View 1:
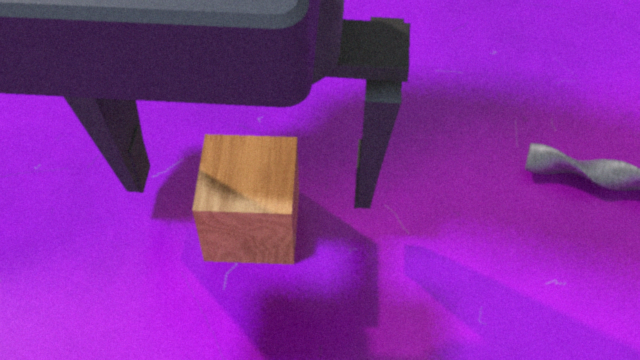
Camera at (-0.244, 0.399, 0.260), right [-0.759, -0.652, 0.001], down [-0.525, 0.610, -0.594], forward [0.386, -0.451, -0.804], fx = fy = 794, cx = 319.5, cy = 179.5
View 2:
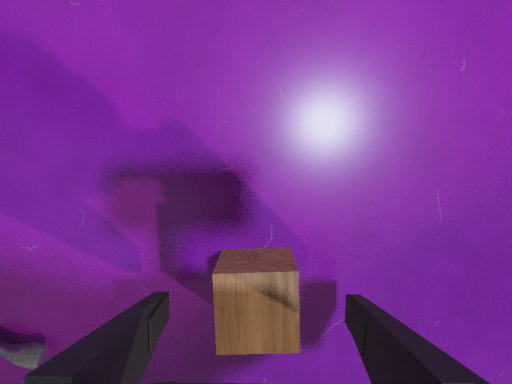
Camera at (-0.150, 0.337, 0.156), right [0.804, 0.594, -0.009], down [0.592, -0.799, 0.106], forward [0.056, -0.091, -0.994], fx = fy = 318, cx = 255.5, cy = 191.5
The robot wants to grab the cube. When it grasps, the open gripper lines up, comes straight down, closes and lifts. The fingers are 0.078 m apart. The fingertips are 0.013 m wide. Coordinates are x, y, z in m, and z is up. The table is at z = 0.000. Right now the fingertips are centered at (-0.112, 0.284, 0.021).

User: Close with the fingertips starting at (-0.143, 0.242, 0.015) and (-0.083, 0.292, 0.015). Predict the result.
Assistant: It's held firmly, and lifts cleanly.
